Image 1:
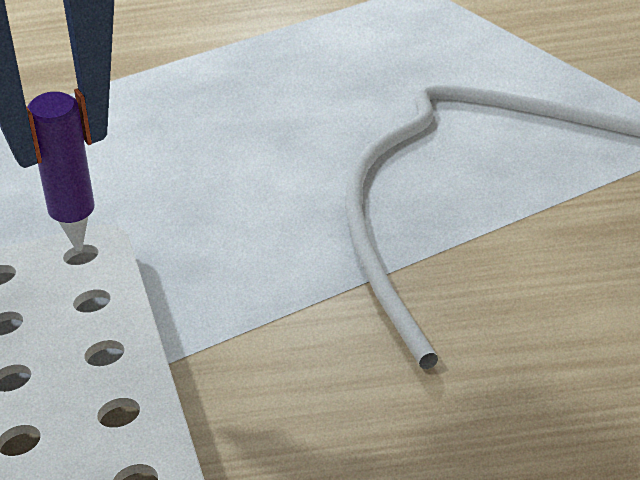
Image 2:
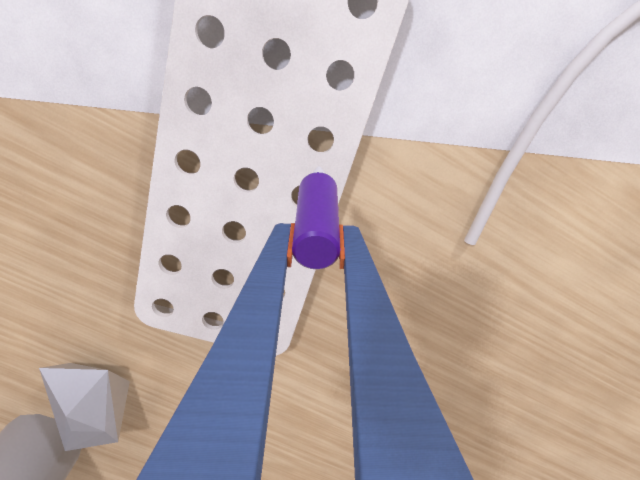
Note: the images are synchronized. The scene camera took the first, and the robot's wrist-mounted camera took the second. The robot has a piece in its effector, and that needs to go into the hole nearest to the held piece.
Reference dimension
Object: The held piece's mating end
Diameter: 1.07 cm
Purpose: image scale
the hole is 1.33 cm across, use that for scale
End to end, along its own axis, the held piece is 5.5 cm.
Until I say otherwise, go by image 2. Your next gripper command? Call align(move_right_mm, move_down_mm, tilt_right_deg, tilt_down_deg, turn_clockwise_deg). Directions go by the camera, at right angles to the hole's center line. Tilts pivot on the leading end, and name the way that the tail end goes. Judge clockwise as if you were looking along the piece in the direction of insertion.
align(0.3, -3.7, 0, -12, 0)
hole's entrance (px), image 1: (104, 353)
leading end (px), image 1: (79, 248)
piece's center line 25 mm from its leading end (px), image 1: (67, 187)
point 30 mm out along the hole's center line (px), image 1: (84, 280)
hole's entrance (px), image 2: (320, 140)
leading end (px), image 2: (319, 168)
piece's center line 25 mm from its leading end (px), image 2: (317, 200)
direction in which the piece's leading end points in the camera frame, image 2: [0.02, -0.58, 0.81]
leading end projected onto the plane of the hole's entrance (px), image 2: (320, 147)
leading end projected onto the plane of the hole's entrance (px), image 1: (108, 358)
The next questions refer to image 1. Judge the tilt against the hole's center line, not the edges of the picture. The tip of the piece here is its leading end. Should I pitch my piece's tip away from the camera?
No.
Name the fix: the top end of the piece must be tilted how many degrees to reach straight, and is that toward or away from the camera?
11 degrees away from the camera
